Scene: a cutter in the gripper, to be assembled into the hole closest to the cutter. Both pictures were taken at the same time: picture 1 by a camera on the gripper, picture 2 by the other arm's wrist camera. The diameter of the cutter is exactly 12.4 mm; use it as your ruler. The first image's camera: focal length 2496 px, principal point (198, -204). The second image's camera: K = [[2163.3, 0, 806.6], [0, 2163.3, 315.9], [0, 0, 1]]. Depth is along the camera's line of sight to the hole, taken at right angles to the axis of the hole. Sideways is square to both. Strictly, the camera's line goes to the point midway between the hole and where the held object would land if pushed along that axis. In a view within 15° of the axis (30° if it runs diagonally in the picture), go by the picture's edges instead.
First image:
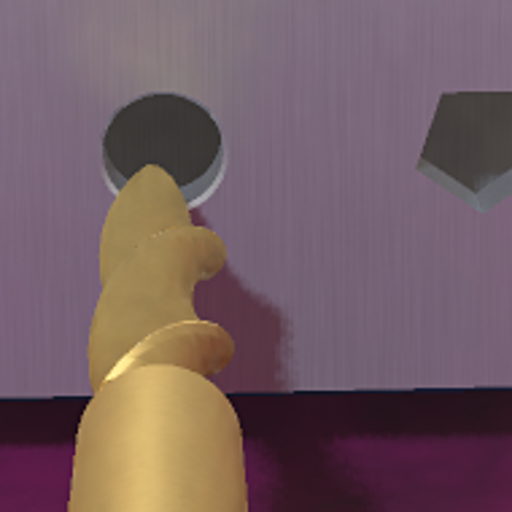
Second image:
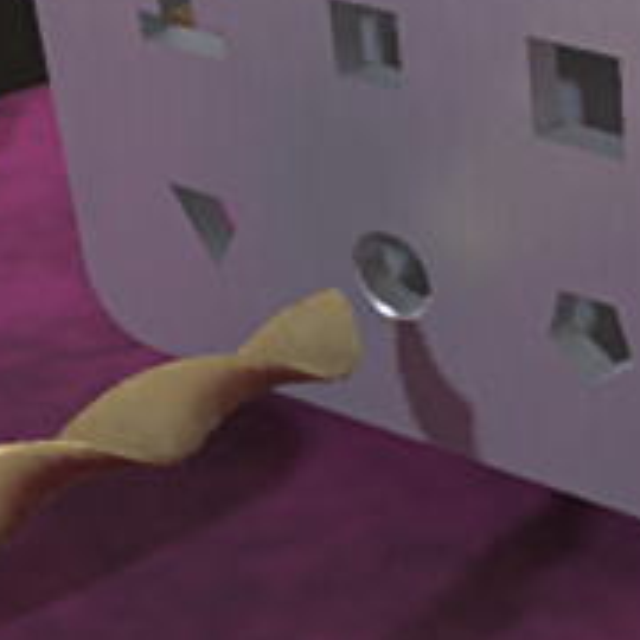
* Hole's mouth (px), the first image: (162, 153)
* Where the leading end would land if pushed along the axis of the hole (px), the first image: (162, 183)
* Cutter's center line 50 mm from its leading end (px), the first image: (160, 372)
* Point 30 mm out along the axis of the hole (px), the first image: (165, 265)
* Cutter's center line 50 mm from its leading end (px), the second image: (64, 463)
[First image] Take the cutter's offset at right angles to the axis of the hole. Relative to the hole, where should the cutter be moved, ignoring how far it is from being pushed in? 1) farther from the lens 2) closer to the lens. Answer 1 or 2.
2
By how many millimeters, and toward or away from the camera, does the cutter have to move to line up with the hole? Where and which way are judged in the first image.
3.3 mm toward the camera.
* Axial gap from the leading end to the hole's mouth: 11.0 mm
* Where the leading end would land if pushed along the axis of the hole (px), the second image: (393, 296)
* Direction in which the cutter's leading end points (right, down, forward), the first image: [-0.01, -0.07, 1.00]
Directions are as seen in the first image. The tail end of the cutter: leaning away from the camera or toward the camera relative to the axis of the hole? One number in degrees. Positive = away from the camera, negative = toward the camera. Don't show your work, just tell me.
-8
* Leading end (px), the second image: (342, 330)
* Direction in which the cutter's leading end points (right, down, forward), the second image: [0.50, -0.32, 0.81]
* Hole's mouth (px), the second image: (391, 275)
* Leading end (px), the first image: (163, 222)
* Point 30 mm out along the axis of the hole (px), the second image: (246, 373)
